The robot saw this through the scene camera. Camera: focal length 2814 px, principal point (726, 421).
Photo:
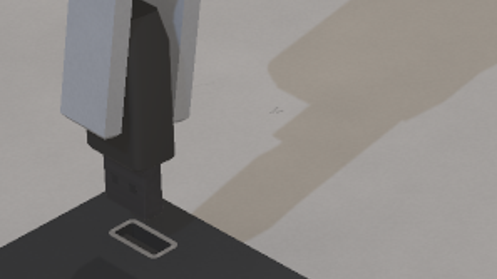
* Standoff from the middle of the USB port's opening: 7.2 mm
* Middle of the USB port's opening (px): (143, 238)
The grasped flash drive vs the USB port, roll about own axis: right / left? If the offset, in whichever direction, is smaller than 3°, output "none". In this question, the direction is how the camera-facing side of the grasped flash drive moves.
none
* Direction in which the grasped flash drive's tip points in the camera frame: [-0.07, 0.83, 0.56]
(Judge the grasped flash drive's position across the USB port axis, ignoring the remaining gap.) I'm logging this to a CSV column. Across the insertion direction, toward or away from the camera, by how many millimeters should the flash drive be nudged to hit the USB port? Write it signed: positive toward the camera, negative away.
1.0
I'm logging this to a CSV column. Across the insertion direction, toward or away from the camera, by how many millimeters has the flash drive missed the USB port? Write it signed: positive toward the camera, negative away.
-1.0
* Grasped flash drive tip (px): (134, 205)
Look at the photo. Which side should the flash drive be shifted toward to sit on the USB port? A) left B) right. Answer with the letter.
B
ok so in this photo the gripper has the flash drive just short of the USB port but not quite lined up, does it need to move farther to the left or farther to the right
farther to the right
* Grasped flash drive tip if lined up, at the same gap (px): (138, 208)
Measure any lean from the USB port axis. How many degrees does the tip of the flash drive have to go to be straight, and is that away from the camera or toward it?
3°, away from the camera
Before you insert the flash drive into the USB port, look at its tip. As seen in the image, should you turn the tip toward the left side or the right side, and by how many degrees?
The right side, 5 degrees
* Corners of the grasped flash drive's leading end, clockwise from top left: (105, 198), (123, 190), (163, 213), (145, 221)
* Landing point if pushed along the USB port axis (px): (139, 236)
